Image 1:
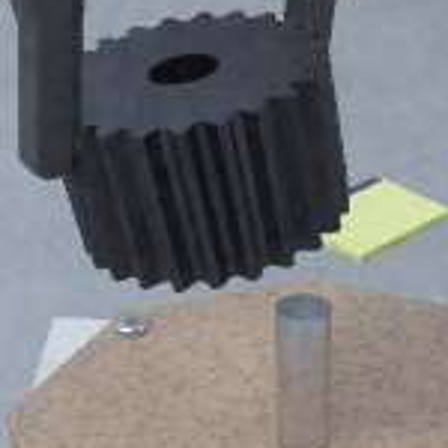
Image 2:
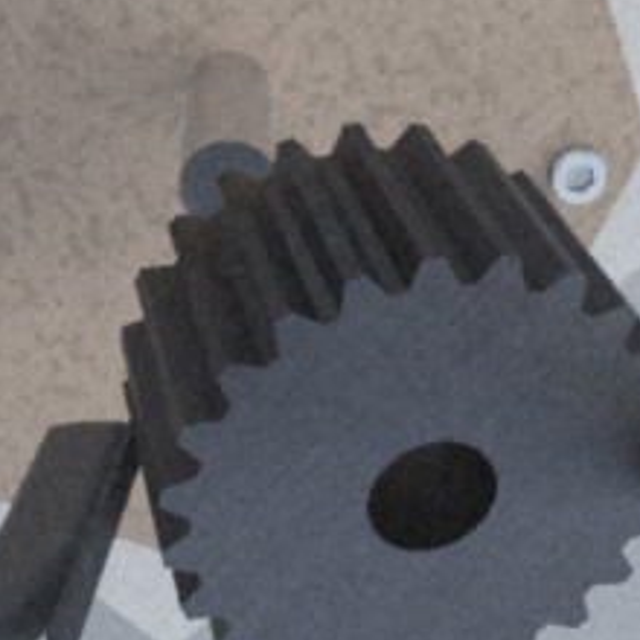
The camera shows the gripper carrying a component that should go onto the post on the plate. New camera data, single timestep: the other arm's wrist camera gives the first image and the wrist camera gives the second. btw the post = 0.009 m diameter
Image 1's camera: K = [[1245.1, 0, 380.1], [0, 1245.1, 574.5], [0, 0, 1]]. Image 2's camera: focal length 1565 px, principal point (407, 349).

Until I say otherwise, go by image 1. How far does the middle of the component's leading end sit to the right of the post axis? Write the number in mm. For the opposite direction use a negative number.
-12

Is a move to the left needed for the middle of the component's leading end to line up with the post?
no

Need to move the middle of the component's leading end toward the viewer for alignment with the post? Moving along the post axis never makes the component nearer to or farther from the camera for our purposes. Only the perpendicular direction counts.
no

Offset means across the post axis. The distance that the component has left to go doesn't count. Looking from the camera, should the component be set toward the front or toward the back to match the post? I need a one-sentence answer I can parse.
It should be set toward the back.

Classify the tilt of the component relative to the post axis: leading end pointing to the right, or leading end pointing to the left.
right

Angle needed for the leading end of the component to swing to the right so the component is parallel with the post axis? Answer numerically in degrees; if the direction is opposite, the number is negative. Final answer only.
-9

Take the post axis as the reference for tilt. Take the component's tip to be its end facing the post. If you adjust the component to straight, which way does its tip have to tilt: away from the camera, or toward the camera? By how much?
Toward the camera, 5 degrees

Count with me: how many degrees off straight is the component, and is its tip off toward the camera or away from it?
5 degrees, away from the camera.
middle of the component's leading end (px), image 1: (217, 217)
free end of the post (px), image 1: (303, 306)
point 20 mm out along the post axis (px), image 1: (303, 181)
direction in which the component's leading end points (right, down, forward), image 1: [0.12, 0.71, 0.70]
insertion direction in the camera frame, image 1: [-0.04, 0.77, 0.63]
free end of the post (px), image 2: (229, 188)
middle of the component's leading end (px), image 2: (357, 340)
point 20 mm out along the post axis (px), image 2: (229, 289)
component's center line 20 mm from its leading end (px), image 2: (425, 482)
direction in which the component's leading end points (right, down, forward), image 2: [-0.27, -0.52, 0.81]
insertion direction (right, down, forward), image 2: [-0.10, -0.48, 0.87]
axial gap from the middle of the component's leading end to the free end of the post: 15 mm
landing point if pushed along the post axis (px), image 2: (345, 260)
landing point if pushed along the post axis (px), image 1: (222, 313)
